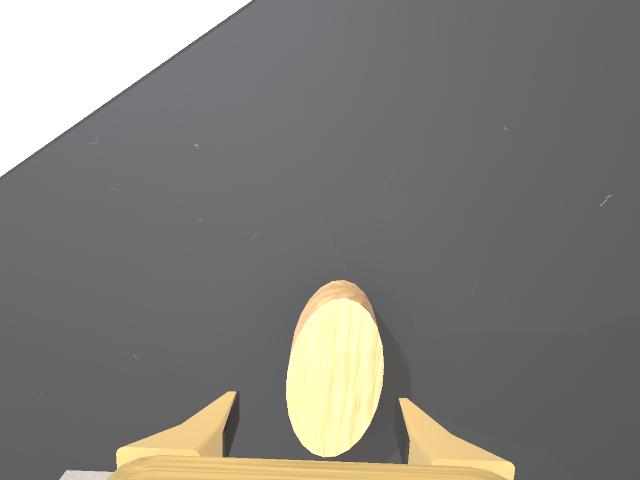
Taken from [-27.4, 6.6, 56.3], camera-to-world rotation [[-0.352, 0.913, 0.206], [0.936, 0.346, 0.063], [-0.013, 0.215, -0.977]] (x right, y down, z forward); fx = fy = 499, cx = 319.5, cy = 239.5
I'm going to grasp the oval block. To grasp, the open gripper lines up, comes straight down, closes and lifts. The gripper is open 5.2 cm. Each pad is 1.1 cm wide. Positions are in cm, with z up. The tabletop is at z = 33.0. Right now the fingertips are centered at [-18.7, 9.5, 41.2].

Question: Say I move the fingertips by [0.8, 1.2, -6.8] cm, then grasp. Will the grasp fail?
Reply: No.

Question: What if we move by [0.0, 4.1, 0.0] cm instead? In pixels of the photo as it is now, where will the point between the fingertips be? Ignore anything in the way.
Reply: [430, 448]

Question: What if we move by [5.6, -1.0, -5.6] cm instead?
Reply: [256, 438]
